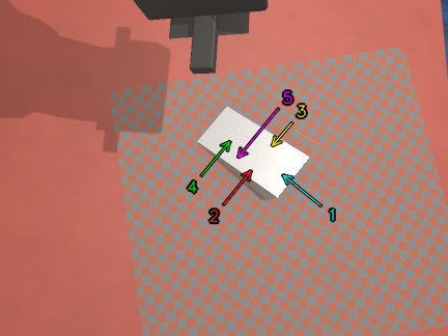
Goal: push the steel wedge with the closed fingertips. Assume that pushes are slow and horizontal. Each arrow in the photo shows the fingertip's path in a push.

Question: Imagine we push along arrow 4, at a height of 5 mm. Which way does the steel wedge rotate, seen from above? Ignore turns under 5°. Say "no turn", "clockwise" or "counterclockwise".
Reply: clockwise
